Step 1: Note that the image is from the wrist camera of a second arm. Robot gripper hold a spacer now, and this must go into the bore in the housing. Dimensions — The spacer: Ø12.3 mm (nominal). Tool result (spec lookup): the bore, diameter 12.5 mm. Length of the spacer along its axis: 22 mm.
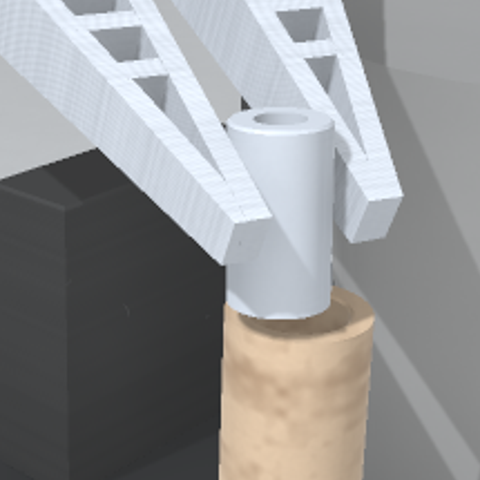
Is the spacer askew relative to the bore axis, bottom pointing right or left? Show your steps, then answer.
Bottom at [278, 300]
20 mm back along its center line: [280, 137]
If it were straight, that would be at [285, 140]
The difference has a component of 5.7 px left
At about 8.87 px/mm, that's 5.7 / 8.87 = 0.6 mm
Its top leans asin(0.6 / 20) = 2° that way, so its bottom points right
Answer: right
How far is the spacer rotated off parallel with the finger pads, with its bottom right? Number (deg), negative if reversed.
0
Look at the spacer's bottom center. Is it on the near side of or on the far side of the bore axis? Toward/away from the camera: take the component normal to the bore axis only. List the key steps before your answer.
Bottom at [278, 300], bore at [298, 310]
Gap along the axis ≈ 2.8 mm
Pushed straight in, it lands at [277, 321]
Its miss has a component of 12.6 px to the near side
Scale that way ≈ 3.55 px/mm
Offset = 12.6 / 3.55 = 3.5 mm
Answer: near side
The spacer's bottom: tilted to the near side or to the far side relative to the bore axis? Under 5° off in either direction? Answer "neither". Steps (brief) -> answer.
If it were straight, the spacer would be seen about 65° from end-on
It's seen about 68° from end-on
Its top leans 68 - 65 = 3° to the far side, so its bottom points to the near side
Answer: neither
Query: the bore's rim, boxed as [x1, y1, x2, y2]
[247, 289, 350, 333]
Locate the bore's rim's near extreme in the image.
[298, 332]
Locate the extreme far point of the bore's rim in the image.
[299, 289]
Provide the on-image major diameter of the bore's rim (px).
103 px
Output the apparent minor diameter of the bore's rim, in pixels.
43 px
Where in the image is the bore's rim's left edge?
[247, 307]
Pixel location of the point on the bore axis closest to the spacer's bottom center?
[299, 289]
